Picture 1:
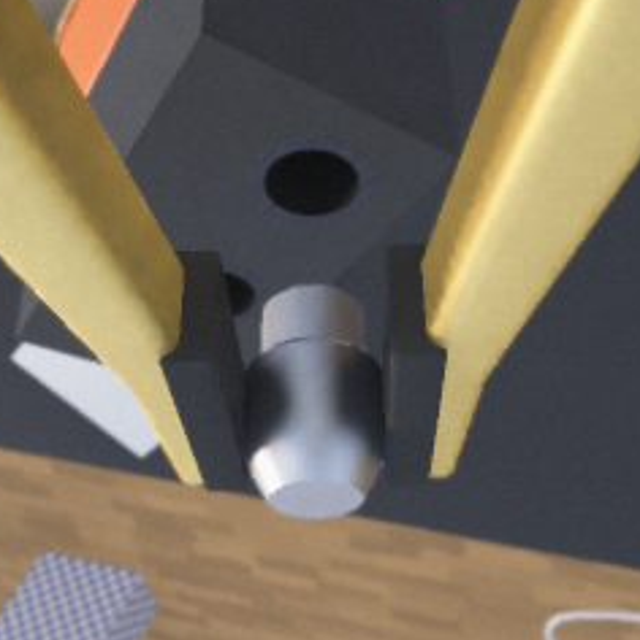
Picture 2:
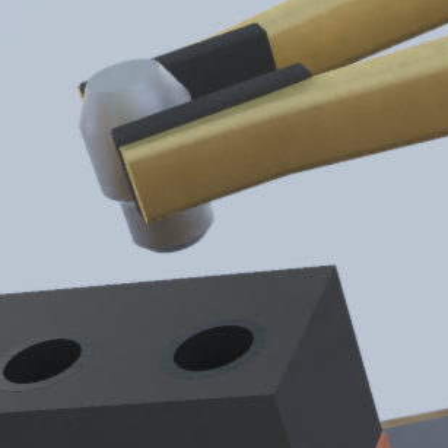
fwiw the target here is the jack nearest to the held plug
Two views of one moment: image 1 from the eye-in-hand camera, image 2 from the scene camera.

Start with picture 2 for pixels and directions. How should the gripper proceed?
It's lined up and straight, so slide it straight in.
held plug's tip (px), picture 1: [313, 304]
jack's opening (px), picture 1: [311, 183]
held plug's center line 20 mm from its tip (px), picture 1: [314, 412]
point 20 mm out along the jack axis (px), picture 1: [312, 276]
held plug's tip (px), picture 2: [177, 238]
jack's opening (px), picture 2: [213, 348]
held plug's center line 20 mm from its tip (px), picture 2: [146, 145]
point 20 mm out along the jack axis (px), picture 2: [185, 262]
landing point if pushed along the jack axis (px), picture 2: [213, 348]
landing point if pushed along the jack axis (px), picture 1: [312, 183]
